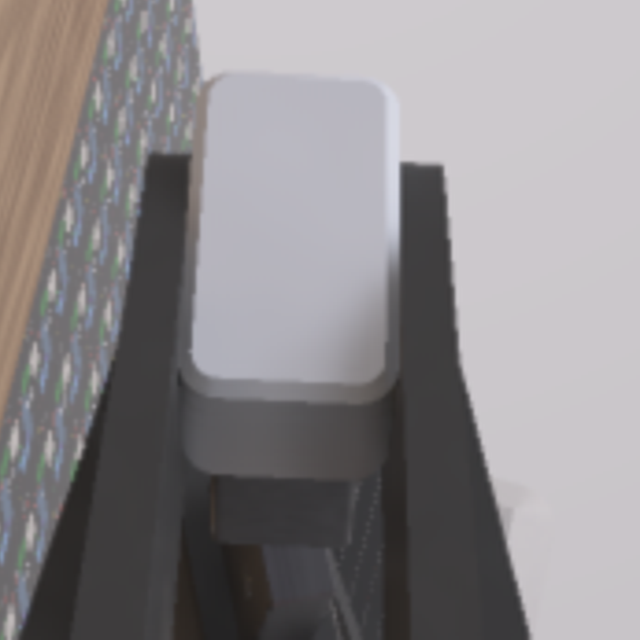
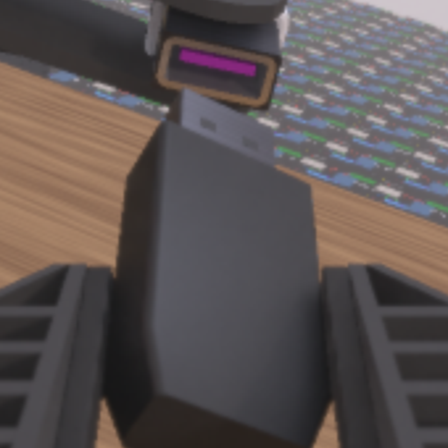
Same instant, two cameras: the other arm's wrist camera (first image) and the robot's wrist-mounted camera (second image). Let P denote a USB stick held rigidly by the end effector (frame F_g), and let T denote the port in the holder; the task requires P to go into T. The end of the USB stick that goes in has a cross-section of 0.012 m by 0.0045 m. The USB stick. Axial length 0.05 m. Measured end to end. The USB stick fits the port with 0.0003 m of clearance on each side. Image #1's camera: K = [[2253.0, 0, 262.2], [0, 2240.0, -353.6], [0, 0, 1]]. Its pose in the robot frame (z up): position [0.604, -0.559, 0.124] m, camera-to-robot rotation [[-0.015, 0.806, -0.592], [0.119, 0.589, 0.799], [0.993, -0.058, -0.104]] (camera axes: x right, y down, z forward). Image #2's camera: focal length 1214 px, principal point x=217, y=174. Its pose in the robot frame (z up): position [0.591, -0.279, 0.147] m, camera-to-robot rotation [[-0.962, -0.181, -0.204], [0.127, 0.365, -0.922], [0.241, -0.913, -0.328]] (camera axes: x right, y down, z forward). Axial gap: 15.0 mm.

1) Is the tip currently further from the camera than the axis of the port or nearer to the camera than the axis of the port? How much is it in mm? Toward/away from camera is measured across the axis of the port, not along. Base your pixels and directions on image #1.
0 mm
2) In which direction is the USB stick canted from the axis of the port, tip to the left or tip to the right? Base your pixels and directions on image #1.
right
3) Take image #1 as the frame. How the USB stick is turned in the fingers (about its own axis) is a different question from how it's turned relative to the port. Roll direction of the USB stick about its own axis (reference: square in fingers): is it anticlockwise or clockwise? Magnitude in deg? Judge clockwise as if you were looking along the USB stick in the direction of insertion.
28.3° clockwise
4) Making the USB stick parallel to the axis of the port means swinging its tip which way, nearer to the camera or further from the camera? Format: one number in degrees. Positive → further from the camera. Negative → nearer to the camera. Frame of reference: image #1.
+1.4
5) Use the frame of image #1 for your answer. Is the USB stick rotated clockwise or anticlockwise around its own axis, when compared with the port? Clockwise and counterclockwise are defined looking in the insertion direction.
clockwise
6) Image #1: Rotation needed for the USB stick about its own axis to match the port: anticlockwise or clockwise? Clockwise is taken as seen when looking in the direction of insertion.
anticlockwise
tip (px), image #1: x=283, y=504
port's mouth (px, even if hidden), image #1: x=286, y=414
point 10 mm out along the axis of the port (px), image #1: x=283, y=480
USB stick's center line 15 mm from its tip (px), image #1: x=250, y=580
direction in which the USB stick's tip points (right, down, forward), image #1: [0.15, -0.64, -0.76]
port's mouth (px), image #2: x=216, y=71
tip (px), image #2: x=219, y=121
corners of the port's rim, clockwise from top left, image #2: x=172, y=43, x=269, y=64, x=259, y=99, x=163, y=79
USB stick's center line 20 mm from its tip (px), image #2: x=218, y=227
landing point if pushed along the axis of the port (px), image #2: x=219, y=72
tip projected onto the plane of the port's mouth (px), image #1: x=287, y=408
